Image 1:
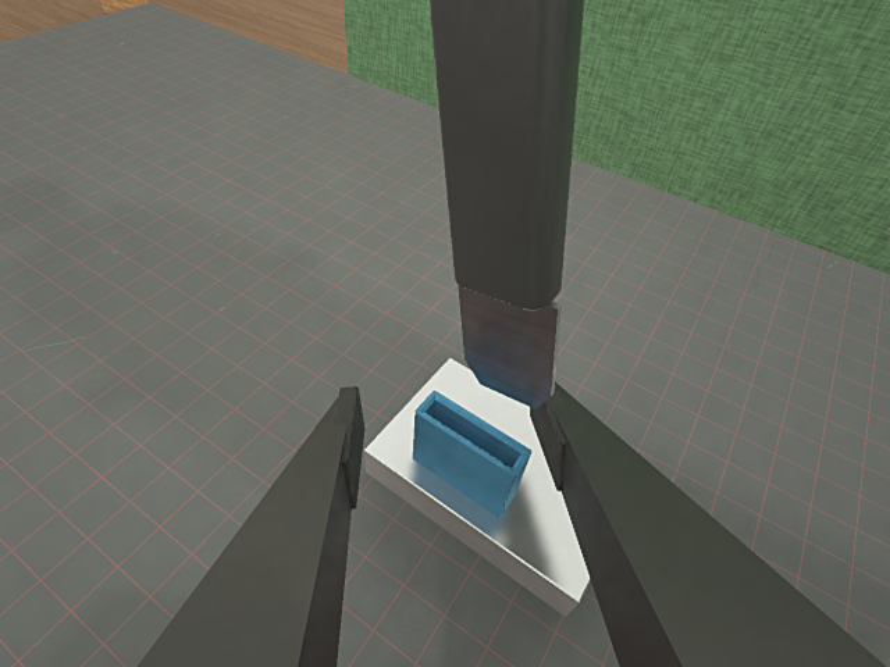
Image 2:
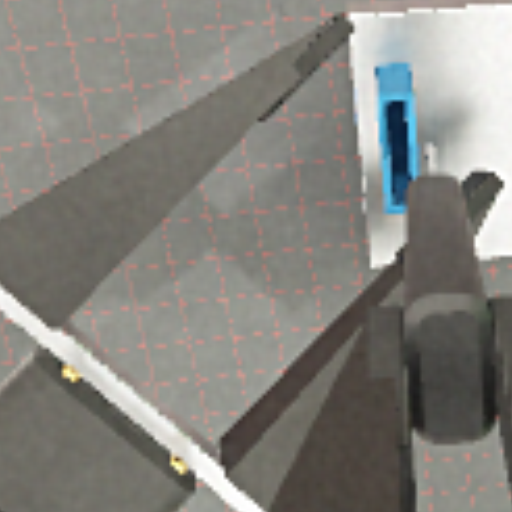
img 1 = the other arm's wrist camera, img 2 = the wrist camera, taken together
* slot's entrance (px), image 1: (472, 430)
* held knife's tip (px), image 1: (507, 395)
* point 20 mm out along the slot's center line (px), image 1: (481, 388)
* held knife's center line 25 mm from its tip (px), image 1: (507, 326)
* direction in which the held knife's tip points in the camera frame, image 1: [0.10, 0.72, 0.68]
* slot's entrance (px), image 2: (399, 155)
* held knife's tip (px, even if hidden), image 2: (432, 186)
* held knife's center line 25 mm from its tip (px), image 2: (435, 210)
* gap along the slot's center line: 12 mm
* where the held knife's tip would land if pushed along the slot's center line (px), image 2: (430, 168)
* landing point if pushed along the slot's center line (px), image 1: (500, 420)
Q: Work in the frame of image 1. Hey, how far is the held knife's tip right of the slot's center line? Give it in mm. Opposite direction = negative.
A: 7
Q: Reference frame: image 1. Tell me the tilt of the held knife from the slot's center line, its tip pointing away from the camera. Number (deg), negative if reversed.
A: -2.6
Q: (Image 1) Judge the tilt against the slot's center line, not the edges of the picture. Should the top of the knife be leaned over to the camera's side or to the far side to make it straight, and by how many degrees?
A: To the camera's side, 2.6 degrees.
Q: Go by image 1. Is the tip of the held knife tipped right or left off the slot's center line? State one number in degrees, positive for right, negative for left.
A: 10.3
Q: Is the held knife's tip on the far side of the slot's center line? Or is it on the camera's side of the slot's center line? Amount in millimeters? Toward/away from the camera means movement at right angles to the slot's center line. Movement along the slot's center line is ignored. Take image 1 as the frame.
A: 6 mm to the far side
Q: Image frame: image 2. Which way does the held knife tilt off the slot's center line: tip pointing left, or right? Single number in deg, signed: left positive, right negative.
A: -0.8
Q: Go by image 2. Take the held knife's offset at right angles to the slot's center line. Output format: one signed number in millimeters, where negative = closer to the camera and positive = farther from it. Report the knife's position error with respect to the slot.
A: 5
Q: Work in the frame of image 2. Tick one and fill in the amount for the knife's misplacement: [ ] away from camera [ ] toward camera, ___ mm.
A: Away from camera, 5 mm
